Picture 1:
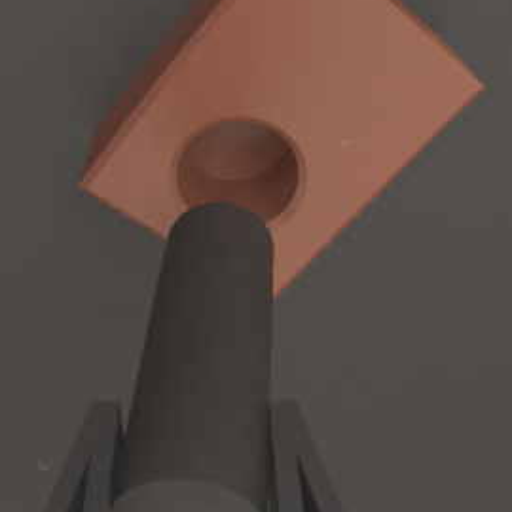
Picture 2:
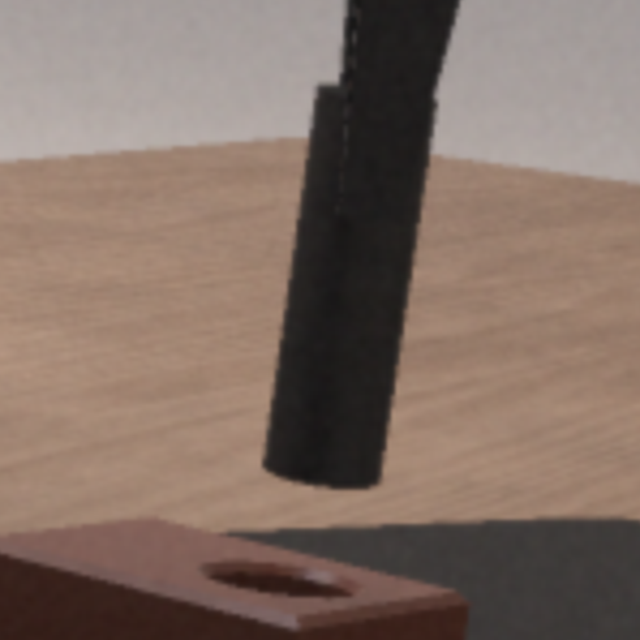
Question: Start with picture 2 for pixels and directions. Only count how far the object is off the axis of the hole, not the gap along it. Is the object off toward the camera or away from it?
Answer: toward

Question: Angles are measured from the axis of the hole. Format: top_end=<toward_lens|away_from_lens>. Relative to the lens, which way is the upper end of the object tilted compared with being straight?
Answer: top_end=toward_lens

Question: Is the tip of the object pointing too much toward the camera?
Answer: No

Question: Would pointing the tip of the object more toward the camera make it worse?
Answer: No

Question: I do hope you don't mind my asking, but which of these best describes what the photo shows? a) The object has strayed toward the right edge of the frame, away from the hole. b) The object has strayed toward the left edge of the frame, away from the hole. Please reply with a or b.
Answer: a
